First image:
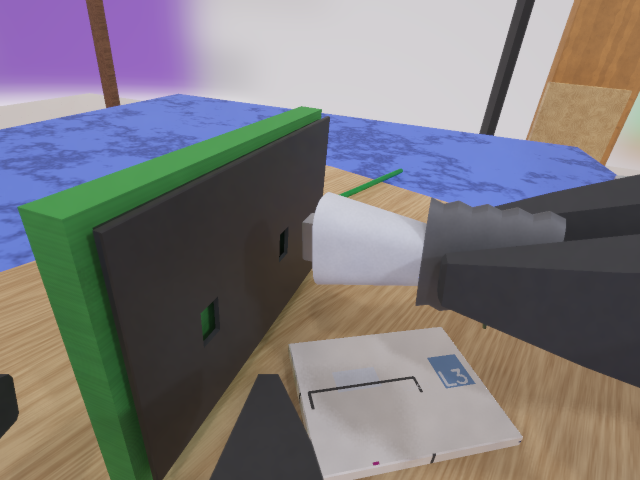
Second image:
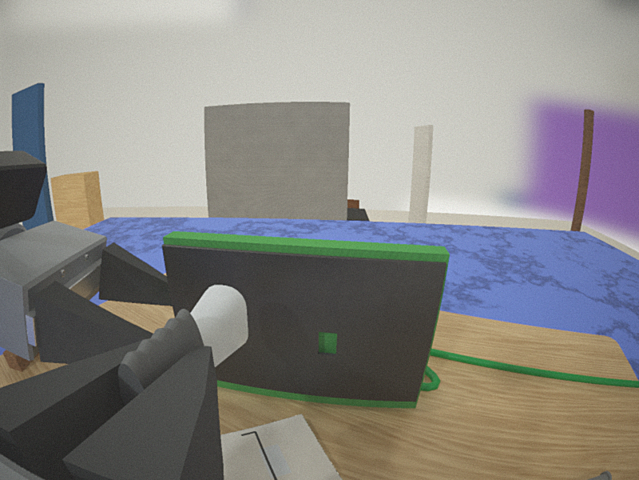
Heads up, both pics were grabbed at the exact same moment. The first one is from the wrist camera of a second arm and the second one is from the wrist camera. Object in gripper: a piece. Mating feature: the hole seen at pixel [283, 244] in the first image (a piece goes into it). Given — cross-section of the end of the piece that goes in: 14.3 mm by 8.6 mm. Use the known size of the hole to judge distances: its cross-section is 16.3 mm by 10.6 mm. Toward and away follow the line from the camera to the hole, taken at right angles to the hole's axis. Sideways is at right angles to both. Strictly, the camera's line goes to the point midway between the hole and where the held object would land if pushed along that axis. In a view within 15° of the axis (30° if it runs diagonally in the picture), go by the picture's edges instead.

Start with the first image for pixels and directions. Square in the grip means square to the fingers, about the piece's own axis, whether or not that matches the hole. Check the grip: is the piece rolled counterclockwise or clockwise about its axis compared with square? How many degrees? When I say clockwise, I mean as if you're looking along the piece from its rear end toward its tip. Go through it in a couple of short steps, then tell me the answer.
Across its tip, its midline runs from (306, 218) to (307, 253)
Square in the fingers, that would run from (306, 218) to (307, 252)
So it's rolled about 2° clockwise
Answer: clockwise, 2°
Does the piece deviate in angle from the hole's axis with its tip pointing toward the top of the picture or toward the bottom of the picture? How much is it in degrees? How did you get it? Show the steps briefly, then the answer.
Tip at (306, 236)
30 mm back along its center line: (392, 250)
If it were straight, that would be at (392, 256)
The difference has a component of 6.5 px toward the top of the picture
At about 3.07 px/mm, that's 6.5 / 3.07 = 2.1 mm
Its rear end leans asin(2.1 / 30) = 4° that way, so its tip points toward the bottom of the picture
Answer: down, 4°
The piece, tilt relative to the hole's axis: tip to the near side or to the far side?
far side
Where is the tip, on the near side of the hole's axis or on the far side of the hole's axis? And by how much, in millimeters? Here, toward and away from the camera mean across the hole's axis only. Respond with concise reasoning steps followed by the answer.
The first image: tip at (306, 236), hole at (283, 244)
The second image: tip at (230, 311), hole at (327, 344)
Let g be the gap along the axis, d the offset away from the first image's camera, and s the offset downward in the first image
s ≈ -5.6 mm
In the first image it looks 7.0 mm out along the axis: 0.94 g + 0.34 d + 0.01 s = 7.0
In the second image it looks -47.9 mm across the axis (right is positive): 0.91 d - 0.41 s = -47.9
Solving: g = 27.5 mm, d = -55.2 mm
Answer: near side, 55.2 mm
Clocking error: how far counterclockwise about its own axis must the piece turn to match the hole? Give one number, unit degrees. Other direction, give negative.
0
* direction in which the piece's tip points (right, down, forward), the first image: [-0.94, -0.16, 0.31]
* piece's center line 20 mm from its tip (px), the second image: (212, 331)
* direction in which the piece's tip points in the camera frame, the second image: [0.15, -0.22, 0.96]
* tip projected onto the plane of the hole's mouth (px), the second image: (249, 286)
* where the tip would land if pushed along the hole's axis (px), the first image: (237, 219)
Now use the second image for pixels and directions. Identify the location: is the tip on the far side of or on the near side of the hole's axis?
near side
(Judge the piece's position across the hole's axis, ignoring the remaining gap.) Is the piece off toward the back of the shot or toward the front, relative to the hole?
Toward the front
